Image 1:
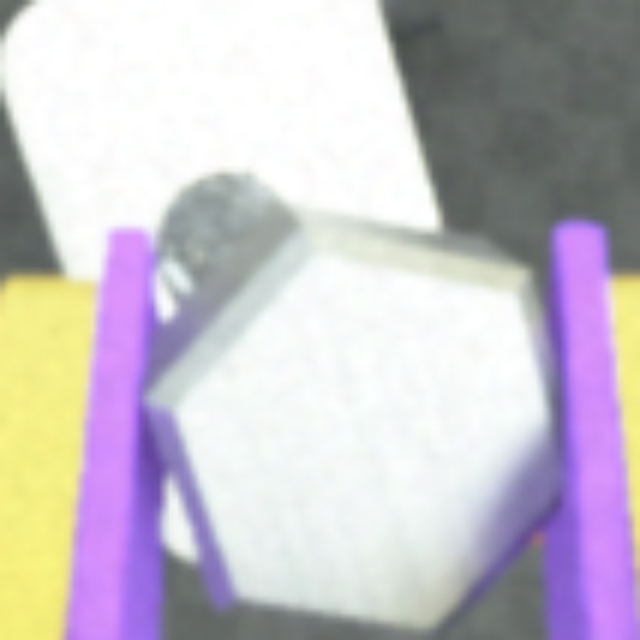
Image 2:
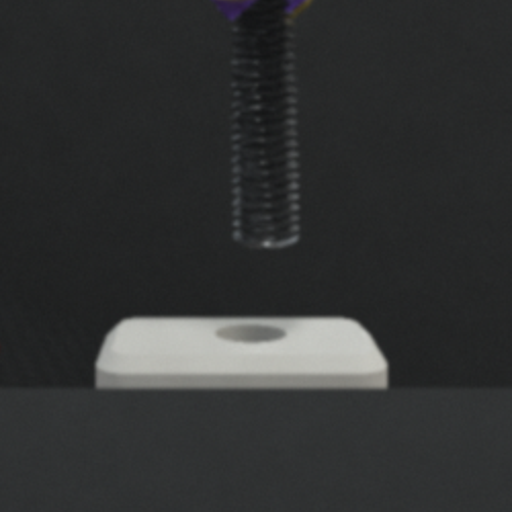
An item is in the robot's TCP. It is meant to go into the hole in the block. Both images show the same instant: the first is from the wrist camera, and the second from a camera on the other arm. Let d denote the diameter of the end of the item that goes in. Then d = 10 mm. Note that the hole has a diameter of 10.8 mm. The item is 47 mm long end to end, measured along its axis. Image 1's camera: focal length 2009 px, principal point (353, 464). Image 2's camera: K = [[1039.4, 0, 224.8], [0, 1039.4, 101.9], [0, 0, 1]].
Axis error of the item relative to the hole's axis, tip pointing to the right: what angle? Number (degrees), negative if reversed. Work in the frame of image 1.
-6
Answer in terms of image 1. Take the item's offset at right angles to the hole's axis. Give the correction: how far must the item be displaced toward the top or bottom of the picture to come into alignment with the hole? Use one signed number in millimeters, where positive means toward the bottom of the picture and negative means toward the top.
+2.4 mm
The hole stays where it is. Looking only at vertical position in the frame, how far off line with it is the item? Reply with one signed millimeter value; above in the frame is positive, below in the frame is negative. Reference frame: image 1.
+2.4 mm
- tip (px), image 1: (235, 247)
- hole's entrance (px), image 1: (233, 247)
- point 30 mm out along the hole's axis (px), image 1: (240, 341)
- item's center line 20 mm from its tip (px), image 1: (280, 312)
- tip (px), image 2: (266, 239)
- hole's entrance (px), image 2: (250, 333)
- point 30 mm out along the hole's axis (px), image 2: (251, 133)
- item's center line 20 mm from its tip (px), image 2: (264, 106)
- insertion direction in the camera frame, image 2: [0.00, 1.00, 0.03]
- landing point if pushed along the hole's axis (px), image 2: (266, 334)
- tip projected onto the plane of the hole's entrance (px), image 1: (233, 212)
